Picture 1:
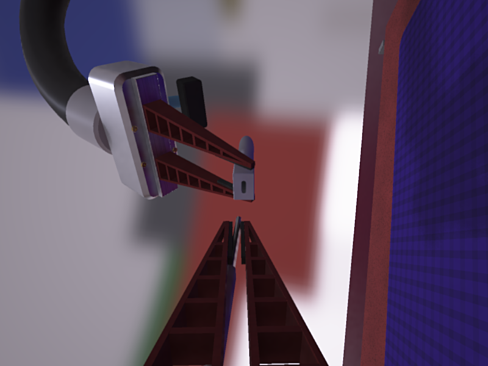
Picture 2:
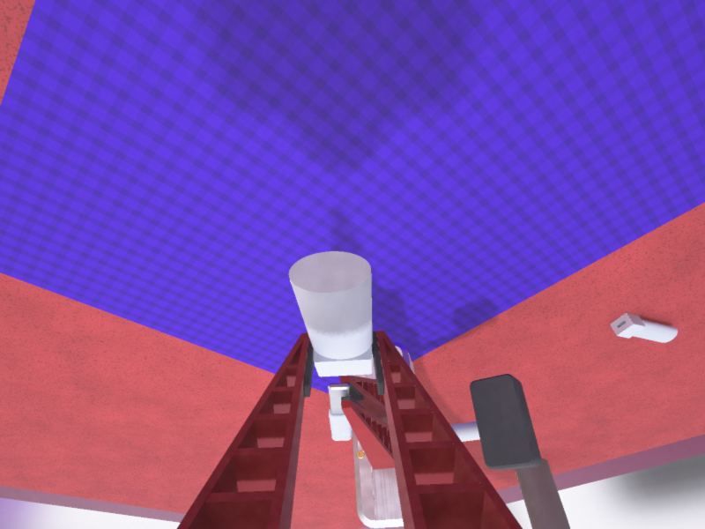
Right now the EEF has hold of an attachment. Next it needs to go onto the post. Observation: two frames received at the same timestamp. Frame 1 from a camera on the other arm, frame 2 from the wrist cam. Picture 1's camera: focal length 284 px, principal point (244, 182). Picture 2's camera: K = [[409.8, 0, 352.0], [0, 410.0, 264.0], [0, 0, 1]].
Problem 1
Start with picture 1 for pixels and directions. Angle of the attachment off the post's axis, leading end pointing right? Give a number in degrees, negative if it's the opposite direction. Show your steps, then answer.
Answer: Leading end at (243, 187)
50 mm back along its center line: (246, 154)
If it were straight, that would be at (250, 151)
The difference has a component of 3.5 px left
At about 1.23 px/mm, that's 3.5 / 1.23 = 2.8 mm
Its tail end leans asin(2.8 / 50) = 3° that way, so its leading end points right
=> 3
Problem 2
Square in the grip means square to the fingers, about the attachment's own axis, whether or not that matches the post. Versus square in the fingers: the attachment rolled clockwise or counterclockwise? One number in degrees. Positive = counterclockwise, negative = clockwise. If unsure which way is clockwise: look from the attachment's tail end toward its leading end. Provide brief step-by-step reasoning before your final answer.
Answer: Across its leading end, its midline runs from (233, 187) to (254, 187)
Square in the fingers, that would run from (233, 187) to (254, 187)
So it's rolled about 0°
=> 0
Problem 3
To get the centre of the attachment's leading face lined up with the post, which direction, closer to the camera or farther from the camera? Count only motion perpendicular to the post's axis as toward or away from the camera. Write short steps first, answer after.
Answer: Picture 1: leading end at (243, 187), post at (239, 221)
Picture 2: leading end at (345, 357), post at (338, 385)
Let g be the gap along the axis, d the offset away from picture 1's camera, and s the offset to the right in picture 1
s ≈ -0.9 mm
In picture 1 it looks 22.9 mm out along the axis: 0.68 g - 0.73 d = 22.9
In picture 2 it looks 3.2 mm across the axis (right is positive): -0.99 d - 0.11 s = 3.2
Solving: g = 30.3 mm, d = -3.1 mm
=> Farther
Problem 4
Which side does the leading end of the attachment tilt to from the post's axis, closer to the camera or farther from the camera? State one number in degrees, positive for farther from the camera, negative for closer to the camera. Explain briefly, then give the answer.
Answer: Leading end at (243, 187)
50 mm back along its center line: (246, 154)
If it were straight, that would be at (250, 151)
The difference has a component of 3.4 px farther from the camera
At about 1.08 px/mm, that's 3.4 / 1.08 = 3.1 mm
Its tail end leans asin(3.1 / 50) = 4° that way, so its leading end points closer to the camera
=> -4
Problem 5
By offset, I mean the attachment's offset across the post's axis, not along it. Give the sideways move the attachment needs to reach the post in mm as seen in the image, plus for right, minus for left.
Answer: +0.9 mm
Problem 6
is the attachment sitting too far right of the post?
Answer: no
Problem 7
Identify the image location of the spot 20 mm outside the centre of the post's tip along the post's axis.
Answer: (242, 200)
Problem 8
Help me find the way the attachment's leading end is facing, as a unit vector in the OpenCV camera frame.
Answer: [-0.04, 0.52, -0.85]
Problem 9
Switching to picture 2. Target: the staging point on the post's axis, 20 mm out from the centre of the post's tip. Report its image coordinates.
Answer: (337, 367)
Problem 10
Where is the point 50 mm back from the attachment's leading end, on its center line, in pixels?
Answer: (334, 296)
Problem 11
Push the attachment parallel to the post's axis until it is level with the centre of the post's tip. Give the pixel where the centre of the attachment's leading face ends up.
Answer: (345, 386)
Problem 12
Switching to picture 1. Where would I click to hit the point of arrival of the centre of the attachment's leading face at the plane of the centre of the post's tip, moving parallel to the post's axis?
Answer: (238, 217)
